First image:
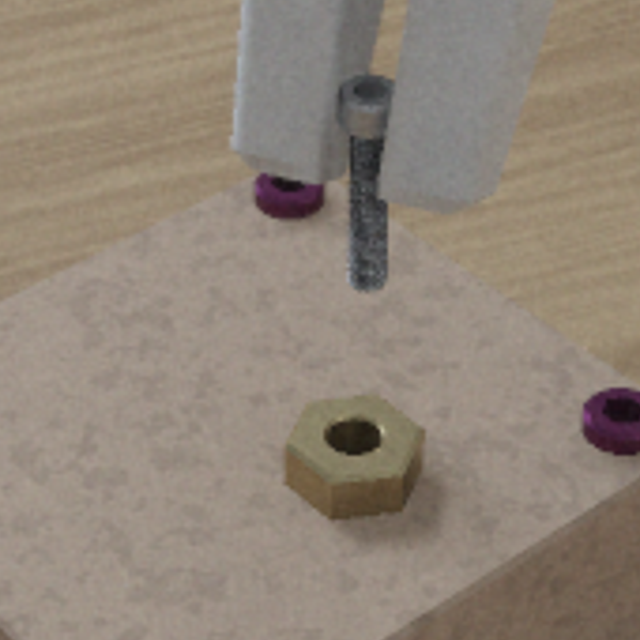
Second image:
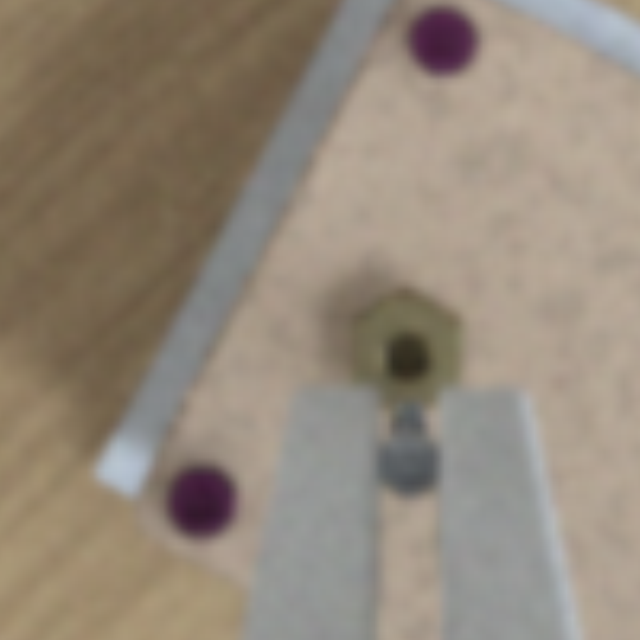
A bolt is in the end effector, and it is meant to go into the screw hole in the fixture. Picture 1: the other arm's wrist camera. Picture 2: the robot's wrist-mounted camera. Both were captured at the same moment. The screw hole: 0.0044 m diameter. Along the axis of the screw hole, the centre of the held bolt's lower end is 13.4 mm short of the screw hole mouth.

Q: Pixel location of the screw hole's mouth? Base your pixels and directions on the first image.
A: (354, 434)
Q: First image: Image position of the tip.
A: (367, 281)
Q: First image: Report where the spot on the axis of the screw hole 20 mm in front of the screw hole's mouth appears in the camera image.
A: (358, 231)
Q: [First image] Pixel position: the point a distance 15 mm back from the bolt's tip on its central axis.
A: (369, 118)
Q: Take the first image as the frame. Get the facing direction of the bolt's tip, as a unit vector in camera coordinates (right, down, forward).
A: [0.04, 0.75, 0.66]
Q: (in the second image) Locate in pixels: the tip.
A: (409, 420)
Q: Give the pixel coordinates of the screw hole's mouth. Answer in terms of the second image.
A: (407, 358)
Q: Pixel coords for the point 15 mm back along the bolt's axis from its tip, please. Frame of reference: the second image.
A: (409, 460)
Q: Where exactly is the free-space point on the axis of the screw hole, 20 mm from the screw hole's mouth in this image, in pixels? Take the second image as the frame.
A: (407, 405)
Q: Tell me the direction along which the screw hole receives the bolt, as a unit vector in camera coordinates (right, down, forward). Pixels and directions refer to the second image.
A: [0.00, 0.06, 1.00]
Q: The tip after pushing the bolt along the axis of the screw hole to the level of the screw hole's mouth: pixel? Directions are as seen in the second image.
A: (409, 387)
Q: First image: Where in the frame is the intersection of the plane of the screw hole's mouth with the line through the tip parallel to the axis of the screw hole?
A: (364, 414)
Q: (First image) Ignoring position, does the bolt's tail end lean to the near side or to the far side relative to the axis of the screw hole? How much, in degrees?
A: Near side, 1°
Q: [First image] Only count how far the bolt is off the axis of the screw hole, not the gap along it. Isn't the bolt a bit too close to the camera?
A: No
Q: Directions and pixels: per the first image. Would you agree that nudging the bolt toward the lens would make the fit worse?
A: No
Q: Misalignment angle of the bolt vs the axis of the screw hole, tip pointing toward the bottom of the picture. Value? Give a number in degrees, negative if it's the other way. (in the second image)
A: 1
